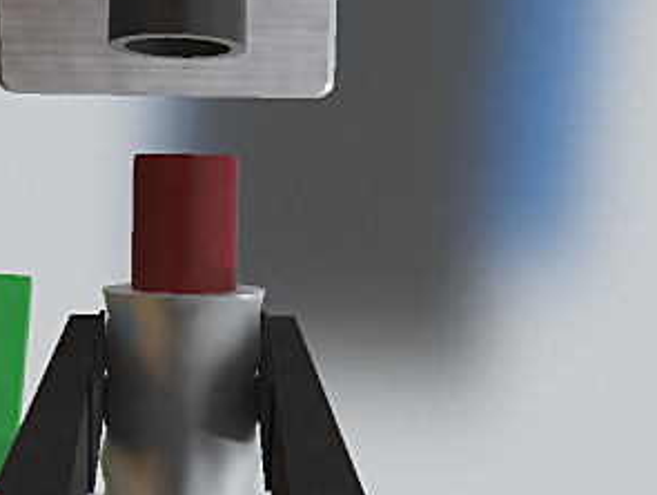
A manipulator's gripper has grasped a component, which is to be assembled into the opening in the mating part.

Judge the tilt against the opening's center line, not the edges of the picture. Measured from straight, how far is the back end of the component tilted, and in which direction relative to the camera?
5.4°, away from the camera
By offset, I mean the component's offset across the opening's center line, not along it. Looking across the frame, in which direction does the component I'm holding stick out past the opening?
To the right.
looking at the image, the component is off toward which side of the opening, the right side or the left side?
the right side
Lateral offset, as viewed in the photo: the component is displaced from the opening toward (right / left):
Right
